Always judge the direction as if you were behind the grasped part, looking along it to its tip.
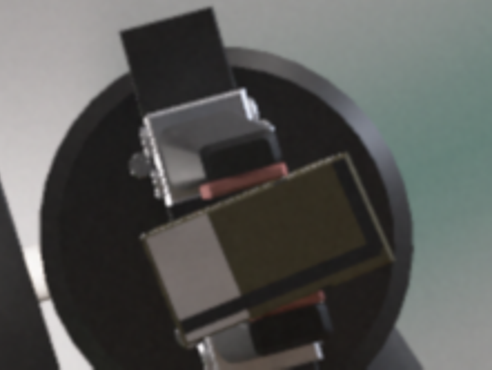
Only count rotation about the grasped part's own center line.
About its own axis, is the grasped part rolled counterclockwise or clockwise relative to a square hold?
clockwise

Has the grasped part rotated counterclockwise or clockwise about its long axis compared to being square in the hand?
clockwise
